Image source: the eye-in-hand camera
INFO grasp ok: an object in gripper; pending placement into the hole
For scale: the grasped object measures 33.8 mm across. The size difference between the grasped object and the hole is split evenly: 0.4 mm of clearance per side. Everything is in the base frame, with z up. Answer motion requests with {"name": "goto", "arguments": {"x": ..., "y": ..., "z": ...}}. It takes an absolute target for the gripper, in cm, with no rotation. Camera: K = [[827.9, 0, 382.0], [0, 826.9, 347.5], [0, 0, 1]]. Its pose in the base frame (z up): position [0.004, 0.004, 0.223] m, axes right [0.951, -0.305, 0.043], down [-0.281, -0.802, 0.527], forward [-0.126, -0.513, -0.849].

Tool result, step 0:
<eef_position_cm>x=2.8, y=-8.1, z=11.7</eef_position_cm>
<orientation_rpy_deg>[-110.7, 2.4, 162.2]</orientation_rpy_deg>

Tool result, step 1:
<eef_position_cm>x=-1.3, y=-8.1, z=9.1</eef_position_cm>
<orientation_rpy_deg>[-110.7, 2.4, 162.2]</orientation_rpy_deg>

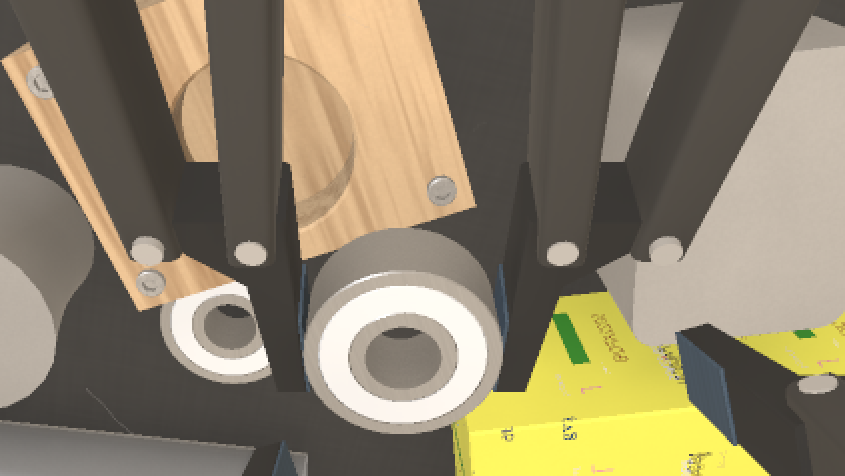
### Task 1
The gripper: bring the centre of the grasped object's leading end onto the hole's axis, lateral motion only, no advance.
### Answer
{"name": "goto", "arguments": {"x": -2.9, "y": -5.0, "z": 9.1}}
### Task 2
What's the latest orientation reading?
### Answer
[-110.7, 2.4, 162.2]
